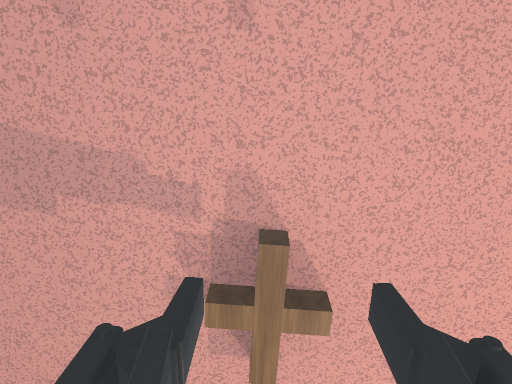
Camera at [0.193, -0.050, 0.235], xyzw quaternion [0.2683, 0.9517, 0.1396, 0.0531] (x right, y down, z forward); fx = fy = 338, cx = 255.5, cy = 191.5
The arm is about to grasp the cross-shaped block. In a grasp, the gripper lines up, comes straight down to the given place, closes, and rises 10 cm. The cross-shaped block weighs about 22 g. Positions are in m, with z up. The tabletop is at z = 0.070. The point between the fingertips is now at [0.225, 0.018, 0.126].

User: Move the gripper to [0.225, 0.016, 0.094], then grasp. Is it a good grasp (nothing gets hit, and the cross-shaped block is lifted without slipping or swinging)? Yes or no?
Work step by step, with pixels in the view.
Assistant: Open fingertips: [212, 250] and [345, 254]
Their height above the table: 0.024 m
Way in: clear.
Between the pads: nothing. They close 0.006 m short of it.
Answer: No

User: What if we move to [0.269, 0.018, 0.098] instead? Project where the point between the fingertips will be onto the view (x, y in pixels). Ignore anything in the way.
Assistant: [203, 303]

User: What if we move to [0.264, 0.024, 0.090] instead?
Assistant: [220, 298]

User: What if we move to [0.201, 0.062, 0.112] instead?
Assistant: [385, 329]

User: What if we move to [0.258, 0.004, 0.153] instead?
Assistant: [174, 361]
